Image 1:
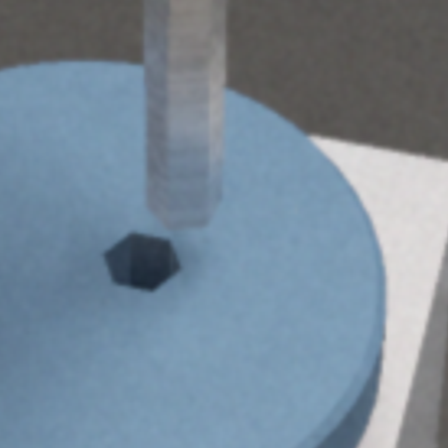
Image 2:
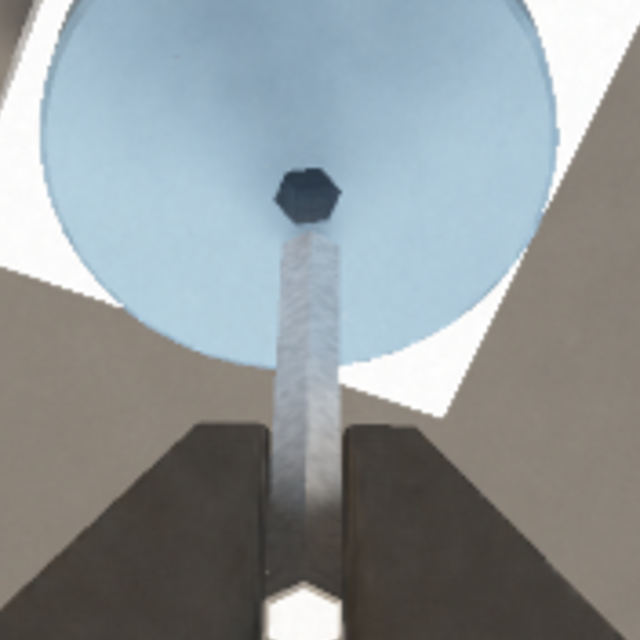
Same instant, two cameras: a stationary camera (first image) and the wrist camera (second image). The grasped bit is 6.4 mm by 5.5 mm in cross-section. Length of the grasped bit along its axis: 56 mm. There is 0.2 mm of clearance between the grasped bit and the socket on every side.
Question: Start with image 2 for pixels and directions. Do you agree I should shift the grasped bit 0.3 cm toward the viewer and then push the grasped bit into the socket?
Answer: Not yet. Twist the grasped bit 21.0 degrees clockwise, as seen from its rear end. Then make that move, and slide it straight in.
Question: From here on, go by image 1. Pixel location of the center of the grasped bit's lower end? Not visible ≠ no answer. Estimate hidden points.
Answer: (183, 206)
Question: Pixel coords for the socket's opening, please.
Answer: (142, 261)
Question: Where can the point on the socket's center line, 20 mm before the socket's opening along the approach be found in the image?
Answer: (142, 99)
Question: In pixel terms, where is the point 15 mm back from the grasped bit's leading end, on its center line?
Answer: (184, 84)
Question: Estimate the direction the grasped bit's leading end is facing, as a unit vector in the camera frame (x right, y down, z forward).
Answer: [0.02, 0.71, 0.71]
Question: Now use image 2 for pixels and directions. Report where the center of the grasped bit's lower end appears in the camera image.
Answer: (310, 257)
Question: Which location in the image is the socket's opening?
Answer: (307, 196)
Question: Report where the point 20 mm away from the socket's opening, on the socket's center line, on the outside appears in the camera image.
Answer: (308, 295)
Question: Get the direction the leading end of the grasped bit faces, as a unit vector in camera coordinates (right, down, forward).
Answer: [-0.01, -0.41, 0.91]
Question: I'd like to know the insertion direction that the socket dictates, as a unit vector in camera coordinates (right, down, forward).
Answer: [-0.02, -0.41, 0.91]
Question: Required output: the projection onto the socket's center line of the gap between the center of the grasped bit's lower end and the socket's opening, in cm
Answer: 0.6
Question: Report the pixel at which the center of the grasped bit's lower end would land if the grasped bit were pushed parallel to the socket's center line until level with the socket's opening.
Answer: (310, 228)
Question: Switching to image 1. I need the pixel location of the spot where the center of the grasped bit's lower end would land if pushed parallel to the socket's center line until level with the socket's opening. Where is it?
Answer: (183, 255)
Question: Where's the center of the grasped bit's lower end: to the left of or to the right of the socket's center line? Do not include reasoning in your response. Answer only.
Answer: Right
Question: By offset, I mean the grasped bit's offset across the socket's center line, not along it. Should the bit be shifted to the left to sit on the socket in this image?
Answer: Yes
